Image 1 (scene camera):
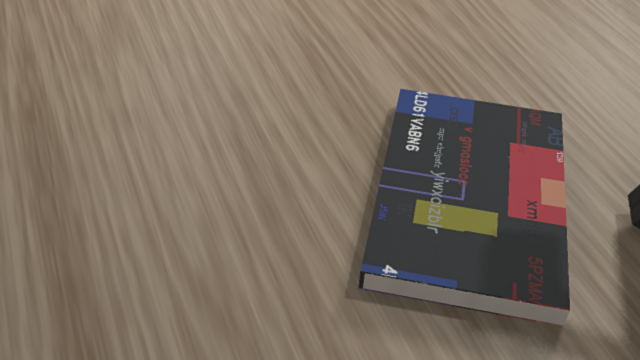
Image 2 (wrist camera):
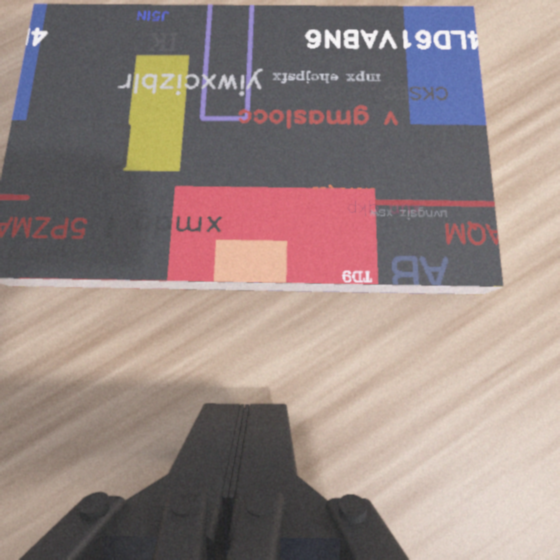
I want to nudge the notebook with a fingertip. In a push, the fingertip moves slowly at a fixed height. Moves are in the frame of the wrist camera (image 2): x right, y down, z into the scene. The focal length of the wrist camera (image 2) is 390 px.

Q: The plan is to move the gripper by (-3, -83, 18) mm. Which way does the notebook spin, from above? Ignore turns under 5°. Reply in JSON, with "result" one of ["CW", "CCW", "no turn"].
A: {"result": "no turn"}

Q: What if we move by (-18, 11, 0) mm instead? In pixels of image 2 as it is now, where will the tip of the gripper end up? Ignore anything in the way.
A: (174, 479)
